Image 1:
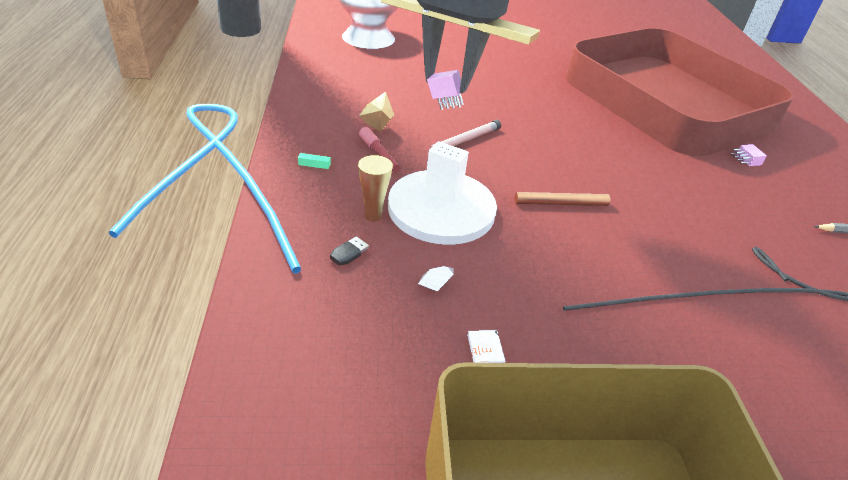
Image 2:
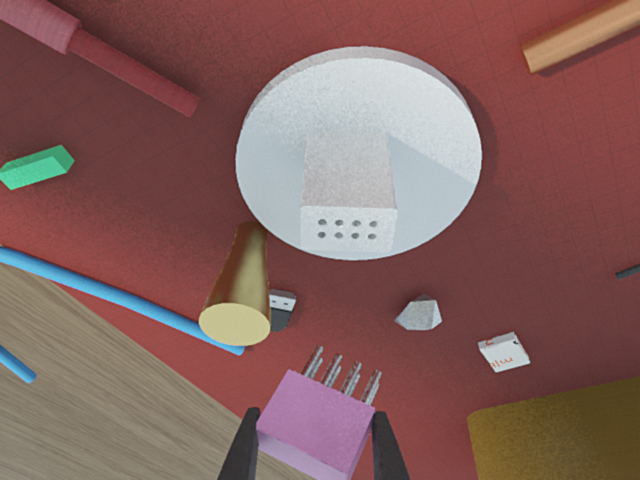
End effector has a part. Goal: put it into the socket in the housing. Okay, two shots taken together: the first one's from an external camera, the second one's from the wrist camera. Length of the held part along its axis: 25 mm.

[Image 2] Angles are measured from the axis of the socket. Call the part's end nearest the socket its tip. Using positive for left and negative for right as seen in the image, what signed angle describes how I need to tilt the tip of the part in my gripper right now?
24°

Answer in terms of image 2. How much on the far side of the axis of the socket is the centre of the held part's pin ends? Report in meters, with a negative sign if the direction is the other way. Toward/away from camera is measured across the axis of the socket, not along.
0.006

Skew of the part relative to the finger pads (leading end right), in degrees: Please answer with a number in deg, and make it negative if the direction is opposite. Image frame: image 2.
25

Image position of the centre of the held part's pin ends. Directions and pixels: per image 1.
x=451, y=106

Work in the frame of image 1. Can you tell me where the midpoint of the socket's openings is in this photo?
x=448, y=151

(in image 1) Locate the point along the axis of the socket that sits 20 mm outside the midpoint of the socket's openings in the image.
x=451, y=129

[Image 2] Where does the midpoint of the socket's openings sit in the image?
x=347, y=230

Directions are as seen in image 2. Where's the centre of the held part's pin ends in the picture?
x=347, y=365

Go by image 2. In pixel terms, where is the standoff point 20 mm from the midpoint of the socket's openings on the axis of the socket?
x=348, y=280

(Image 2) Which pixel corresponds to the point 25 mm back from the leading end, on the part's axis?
x=300, y=459

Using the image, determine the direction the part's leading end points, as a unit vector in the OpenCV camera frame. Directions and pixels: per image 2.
[0.44, -0.63, 0.64]

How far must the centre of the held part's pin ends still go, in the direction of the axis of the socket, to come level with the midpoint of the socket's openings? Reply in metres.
0.042 m

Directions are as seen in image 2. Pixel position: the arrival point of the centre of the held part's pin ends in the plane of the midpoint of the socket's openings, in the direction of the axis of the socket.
x=346, y=244

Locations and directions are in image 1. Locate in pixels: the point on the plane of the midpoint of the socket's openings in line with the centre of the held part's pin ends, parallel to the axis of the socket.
x=445, y=154

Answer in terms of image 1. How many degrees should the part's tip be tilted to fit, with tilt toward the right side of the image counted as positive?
-23°
